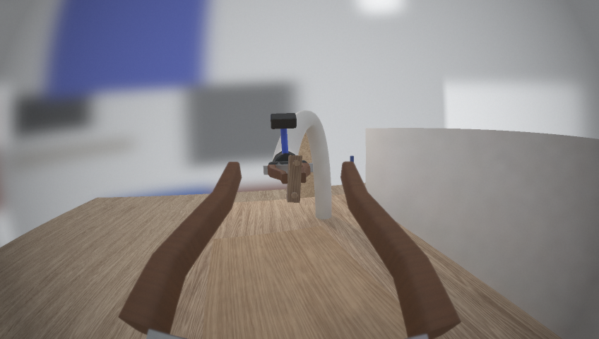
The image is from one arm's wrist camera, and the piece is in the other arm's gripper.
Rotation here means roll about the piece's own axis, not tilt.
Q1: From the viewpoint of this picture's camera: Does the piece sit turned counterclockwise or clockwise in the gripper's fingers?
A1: Clockwise
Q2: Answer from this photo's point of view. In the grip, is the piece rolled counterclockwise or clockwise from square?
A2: Clockwise
